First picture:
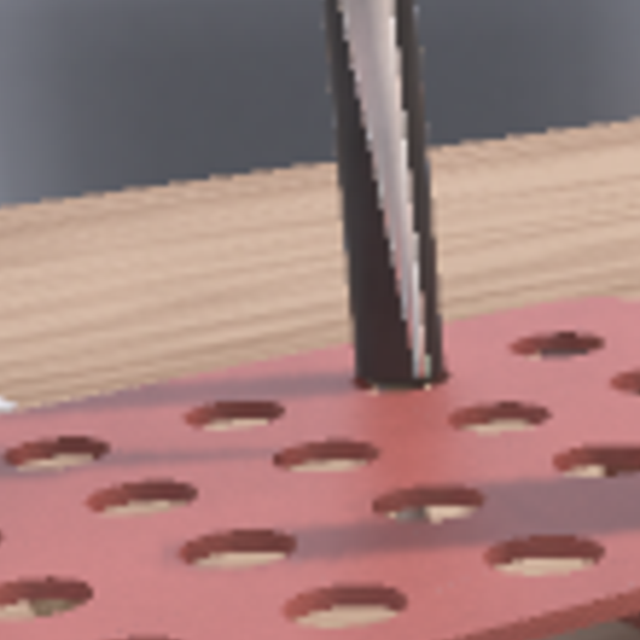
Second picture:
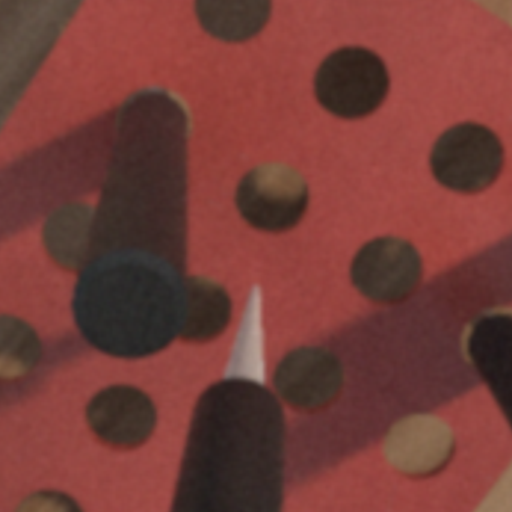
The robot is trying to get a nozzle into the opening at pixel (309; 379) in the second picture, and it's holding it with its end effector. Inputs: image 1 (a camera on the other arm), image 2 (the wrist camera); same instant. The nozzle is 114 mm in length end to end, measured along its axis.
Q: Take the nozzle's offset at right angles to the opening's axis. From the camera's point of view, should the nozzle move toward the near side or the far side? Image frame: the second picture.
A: Toward the far side.
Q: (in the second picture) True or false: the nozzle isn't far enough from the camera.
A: True
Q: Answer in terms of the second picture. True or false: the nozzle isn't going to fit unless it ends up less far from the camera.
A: False
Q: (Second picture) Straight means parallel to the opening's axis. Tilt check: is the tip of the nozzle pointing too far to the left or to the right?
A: right
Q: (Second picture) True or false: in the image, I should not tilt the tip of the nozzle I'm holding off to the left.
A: False
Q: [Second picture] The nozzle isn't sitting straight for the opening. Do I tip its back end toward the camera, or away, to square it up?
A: Away
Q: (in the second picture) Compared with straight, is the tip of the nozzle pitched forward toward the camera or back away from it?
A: The tip is pitched back away from the camera.
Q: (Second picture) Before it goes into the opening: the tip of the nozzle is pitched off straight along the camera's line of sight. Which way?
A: Away from the lens
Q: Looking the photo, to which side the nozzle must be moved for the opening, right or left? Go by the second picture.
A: Right
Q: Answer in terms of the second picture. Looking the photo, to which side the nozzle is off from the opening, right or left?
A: Left
